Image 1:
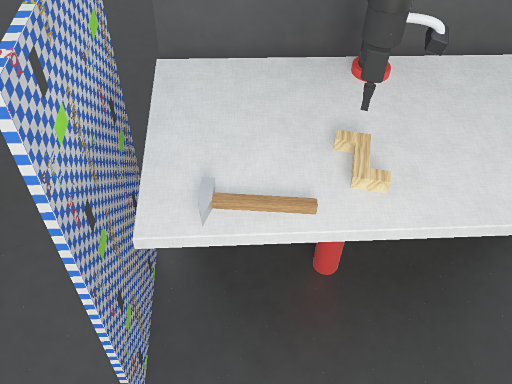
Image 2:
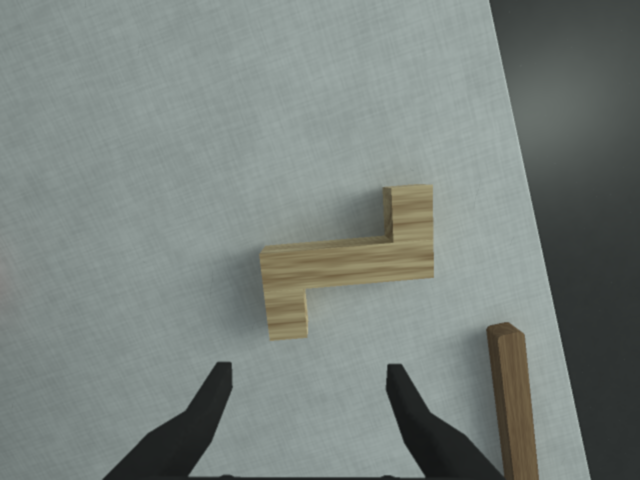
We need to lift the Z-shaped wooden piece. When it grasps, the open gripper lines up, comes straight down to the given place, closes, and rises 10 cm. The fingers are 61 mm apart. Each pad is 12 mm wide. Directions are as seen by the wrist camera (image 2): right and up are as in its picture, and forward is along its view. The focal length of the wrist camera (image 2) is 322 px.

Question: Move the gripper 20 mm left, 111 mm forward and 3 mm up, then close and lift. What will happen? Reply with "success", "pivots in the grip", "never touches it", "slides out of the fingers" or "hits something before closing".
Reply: success

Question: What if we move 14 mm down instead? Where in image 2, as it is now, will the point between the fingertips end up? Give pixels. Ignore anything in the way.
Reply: [309, 412]

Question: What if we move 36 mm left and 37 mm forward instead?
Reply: [240, 345]
